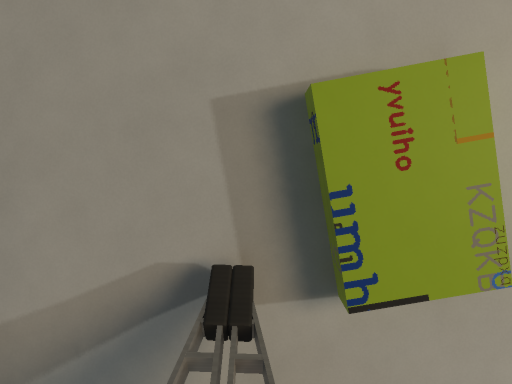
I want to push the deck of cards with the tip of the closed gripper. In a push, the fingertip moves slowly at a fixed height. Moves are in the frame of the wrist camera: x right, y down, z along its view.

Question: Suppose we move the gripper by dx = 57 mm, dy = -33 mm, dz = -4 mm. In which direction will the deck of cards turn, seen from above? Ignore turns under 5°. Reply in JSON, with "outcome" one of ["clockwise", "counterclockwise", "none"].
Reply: {"outcome": "none"}

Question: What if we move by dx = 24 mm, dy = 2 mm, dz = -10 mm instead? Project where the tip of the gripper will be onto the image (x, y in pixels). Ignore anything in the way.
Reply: (297, 287)
